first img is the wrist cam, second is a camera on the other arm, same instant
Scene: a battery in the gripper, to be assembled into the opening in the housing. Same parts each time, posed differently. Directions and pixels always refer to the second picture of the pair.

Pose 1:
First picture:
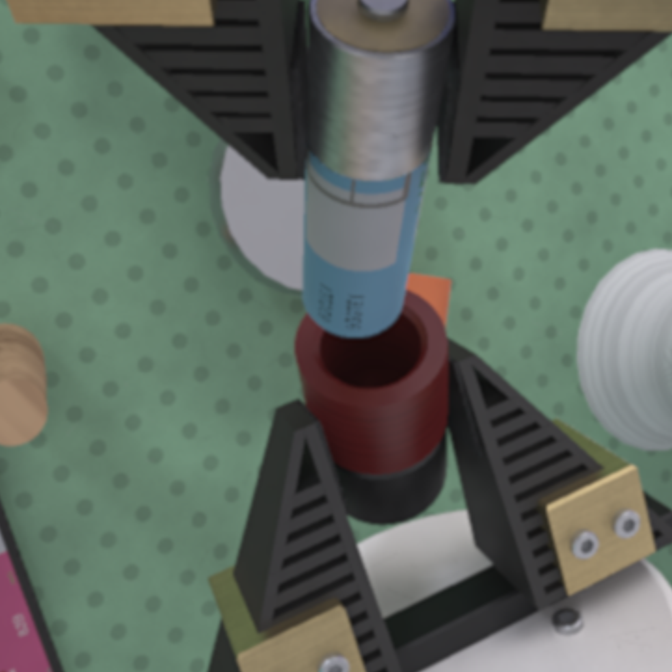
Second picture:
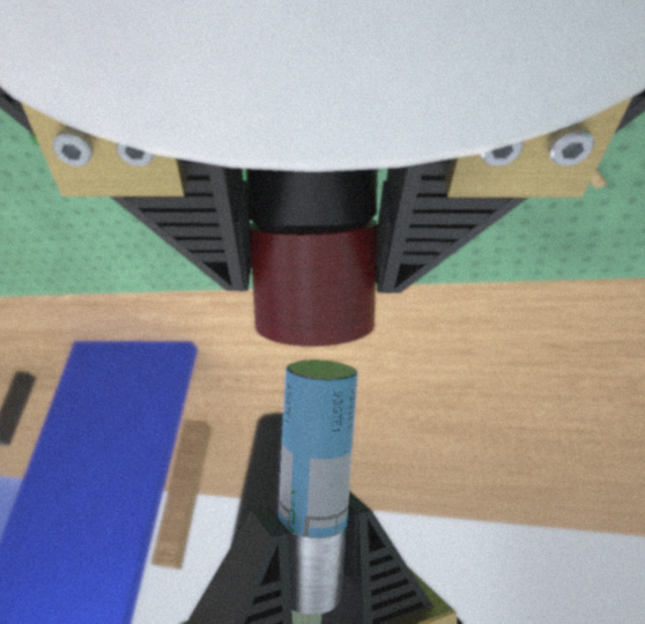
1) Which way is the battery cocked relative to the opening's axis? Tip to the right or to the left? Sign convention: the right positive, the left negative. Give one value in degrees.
+4

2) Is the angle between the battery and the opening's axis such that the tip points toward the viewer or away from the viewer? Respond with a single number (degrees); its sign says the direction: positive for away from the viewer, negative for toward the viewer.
+9

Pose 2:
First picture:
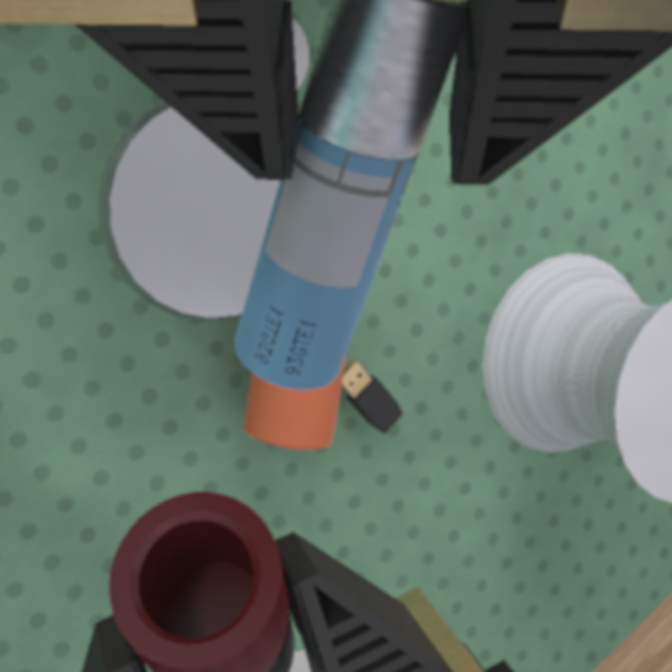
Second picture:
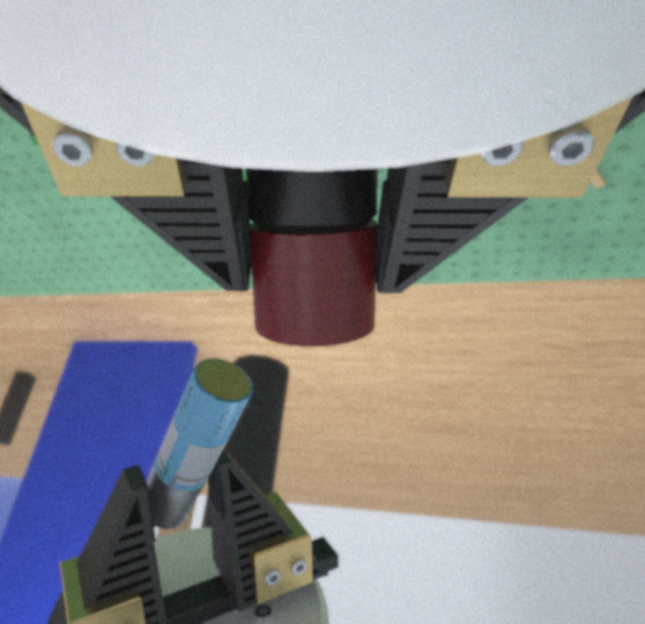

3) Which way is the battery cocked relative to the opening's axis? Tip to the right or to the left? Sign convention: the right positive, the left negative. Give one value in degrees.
+24

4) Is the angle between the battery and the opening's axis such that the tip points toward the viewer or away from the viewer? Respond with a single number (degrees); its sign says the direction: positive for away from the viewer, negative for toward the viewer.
-17

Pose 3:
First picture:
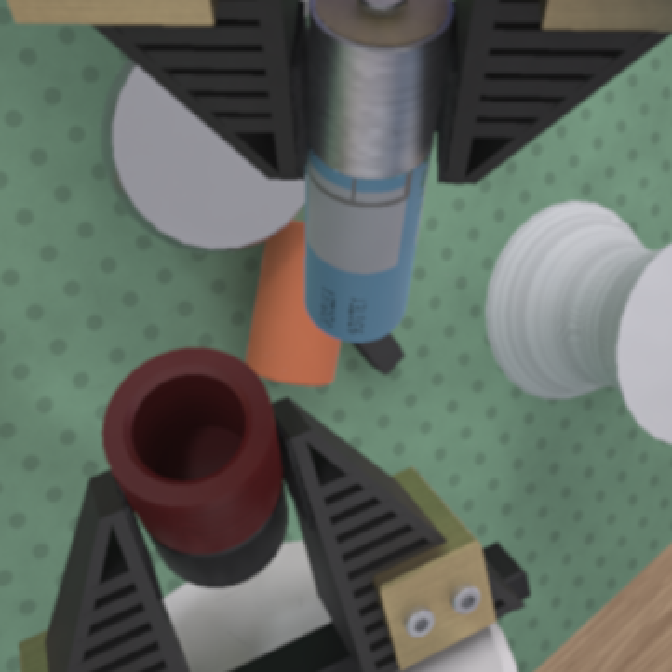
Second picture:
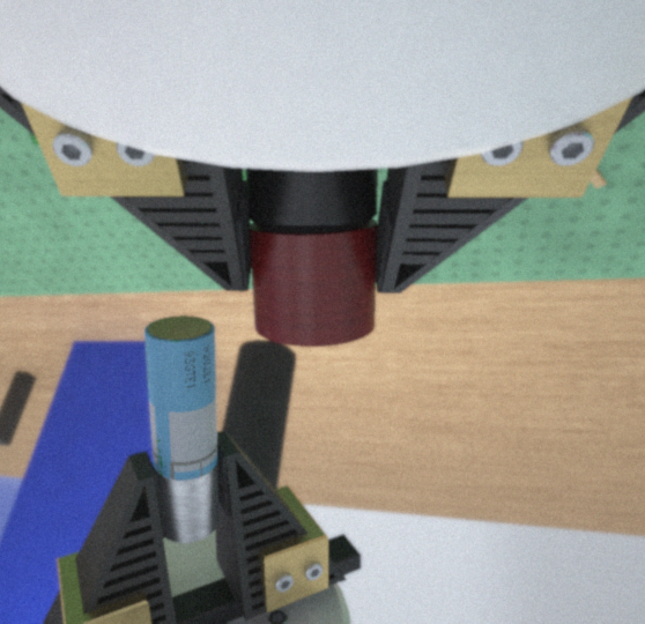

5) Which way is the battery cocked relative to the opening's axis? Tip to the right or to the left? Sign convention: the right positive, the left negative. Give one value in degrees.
+3

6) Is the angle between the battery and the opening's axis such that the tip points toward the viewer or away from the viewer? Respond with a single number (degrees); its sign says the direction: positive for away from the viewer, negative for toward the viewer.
-2

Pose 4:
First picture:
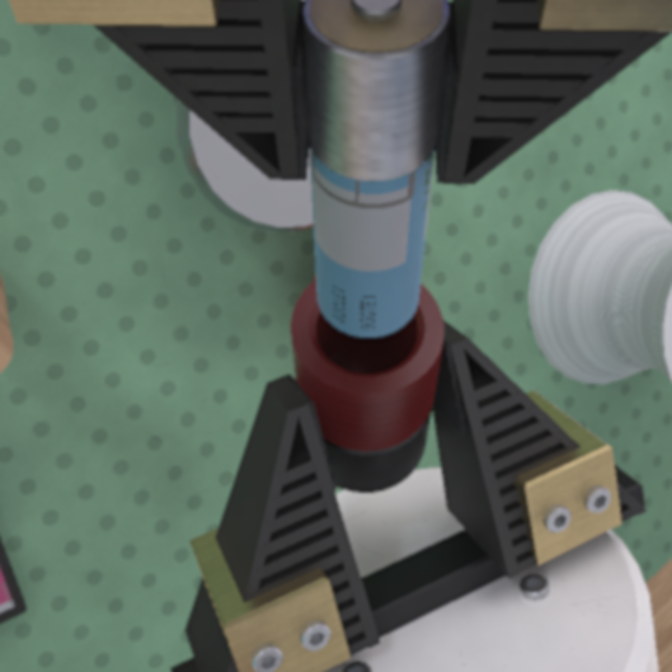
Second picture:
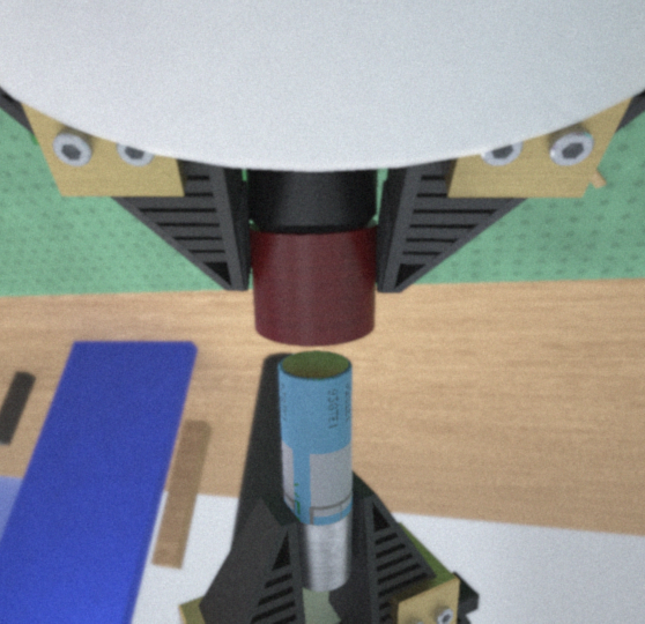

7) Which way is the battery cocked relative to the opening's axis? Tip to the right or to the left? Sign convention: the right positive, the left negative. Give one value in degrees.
0

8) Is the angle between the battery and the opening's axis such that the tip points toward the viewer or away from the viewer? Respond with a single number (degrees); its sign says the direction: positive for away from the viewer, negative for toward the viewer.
0

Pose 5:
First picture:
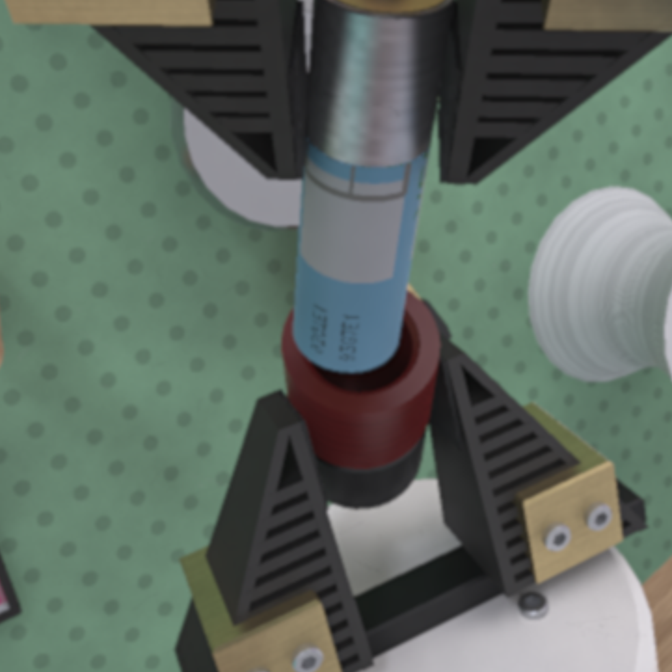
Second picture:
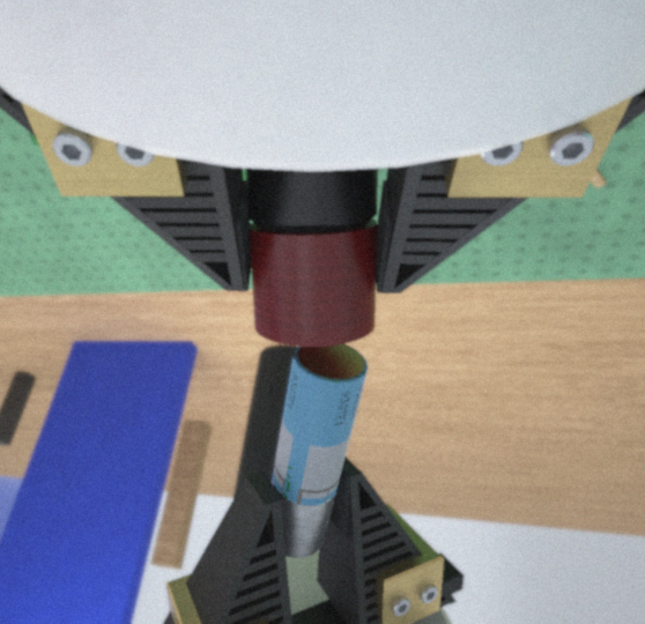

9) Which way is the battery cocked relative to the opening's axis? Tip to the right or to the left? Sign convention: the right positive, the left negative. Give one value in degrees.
+10

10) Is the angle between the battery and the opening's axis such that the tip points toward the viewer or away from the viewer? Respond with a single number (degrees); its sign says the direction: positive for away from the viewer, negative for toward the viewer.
-10

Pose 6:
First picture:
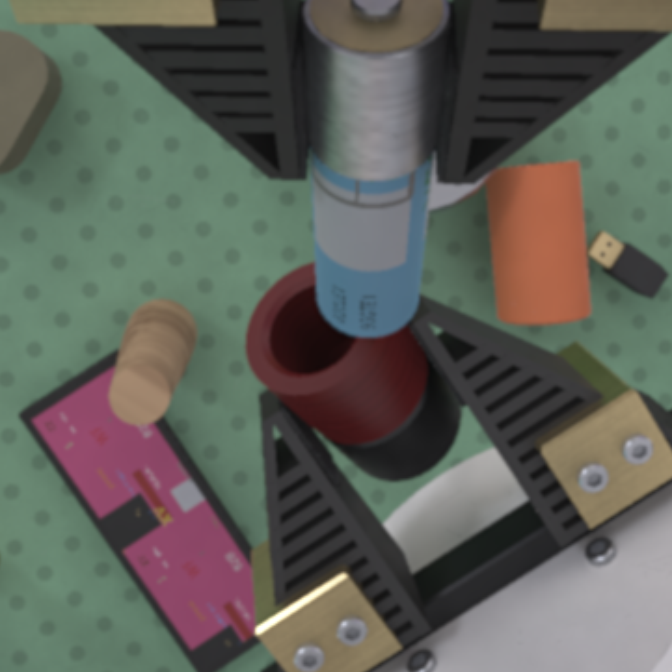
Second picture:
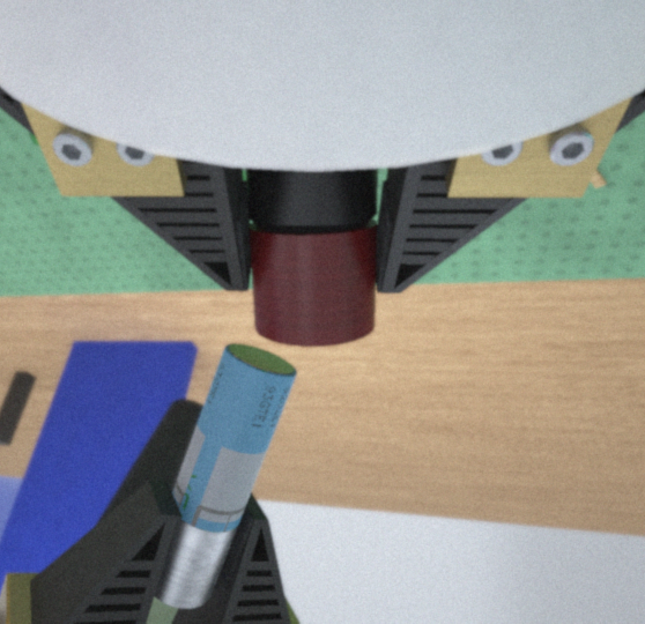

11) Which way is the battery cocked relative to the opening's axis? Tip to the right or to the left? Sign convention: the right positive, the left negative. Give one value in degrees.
+22

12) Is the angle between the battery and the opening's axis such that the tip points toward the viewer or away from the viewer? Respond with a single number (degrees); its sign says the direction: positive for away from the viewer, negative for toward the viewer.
+8
